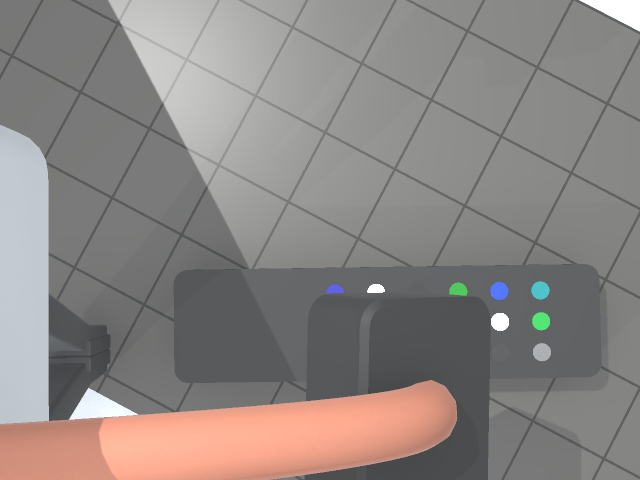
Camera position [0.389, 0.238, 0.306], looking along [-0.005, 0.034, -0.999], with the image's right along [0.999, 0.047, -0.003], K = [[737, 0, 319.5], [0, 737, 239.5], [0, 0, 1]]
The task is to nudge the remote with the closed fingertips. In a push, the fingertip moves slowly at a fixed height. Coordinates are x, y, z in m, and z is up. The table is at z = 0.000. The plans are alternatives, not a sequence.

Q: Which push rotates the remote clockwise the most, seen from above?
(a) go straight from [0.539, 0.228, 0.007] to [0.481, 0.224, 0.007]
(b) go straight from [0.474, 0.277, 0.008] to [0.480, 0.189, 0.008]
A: (b)

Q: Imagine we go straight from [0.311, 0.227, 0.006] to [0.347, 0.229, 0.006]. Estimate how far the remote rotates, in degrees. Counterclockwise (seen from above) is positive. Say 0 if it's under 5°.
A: 0

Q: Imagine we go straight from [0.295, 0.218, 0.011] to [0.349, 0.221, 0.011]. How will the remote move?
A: It slides along with almost no turn.
